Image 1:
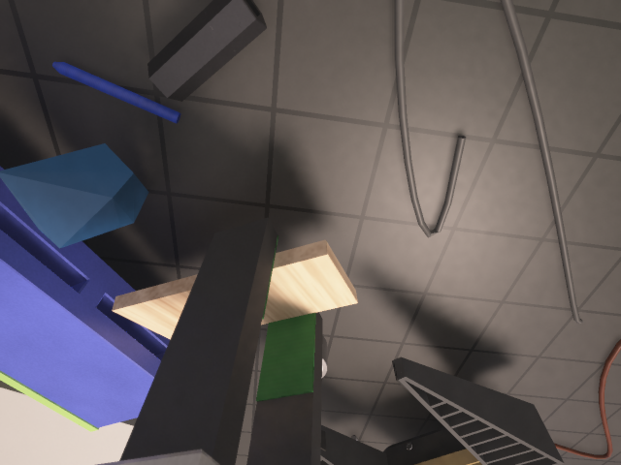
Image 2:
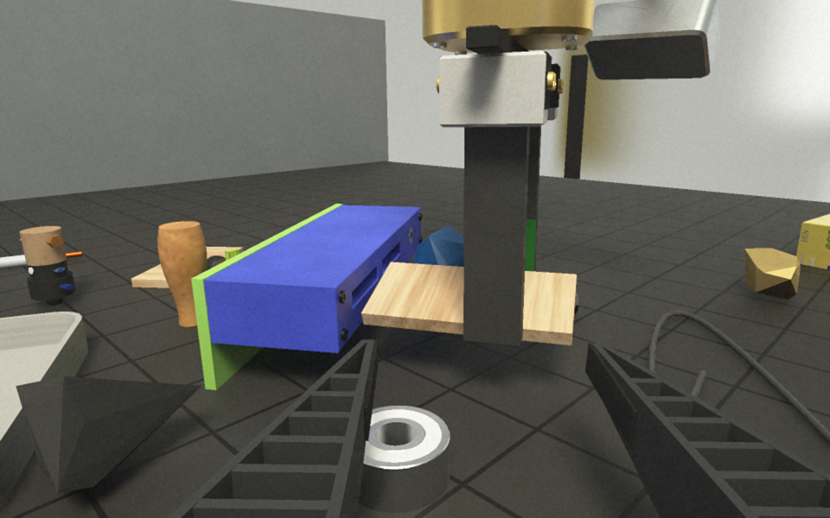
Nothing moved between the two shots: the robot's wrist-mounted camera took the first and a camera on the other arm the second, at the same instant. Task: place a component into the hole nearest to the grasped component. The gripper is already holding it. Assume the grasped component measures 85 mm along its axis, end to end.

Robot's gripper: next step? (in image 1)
Swing the component's tail end 5° up in the image and 3° toward the camera, pivoting on its tip. Roll it 17° clockwise, as seen from its tail end. Move the component 1.7 mm down in the image and 2.0 mm toward the camera. Then push it straight in.

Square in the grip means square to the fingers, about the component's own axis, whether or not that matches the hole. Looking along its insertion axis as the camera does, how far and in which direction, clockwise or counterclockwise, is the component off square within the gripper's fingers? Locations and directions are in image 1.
It's 17° counterclockwise off square in the fingers.

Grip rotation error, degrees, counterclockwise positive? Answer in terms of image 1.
+17°
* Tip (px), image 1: (149, 322)
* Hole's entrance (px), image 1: (137, 330)
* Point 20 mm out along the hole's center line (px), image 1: (175, 317)
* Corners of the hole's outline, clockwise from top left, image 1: (105, 294), (171, 350), (166, 363), (97, 306)
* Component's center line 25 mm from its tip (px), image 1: (201, 309)
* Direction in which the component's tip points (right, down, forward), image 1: [-0.94, 0.26, 0.22]
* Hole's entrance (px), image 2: (366, 285)
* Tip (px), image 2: (377, 291)
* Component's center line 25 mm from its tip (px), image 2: (431, 295)
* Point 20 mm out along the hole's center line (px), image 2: (410, 287)
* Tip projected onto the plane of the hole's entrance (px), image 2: (366, 290)
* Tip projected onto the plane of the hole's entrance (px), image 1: (139, 325)
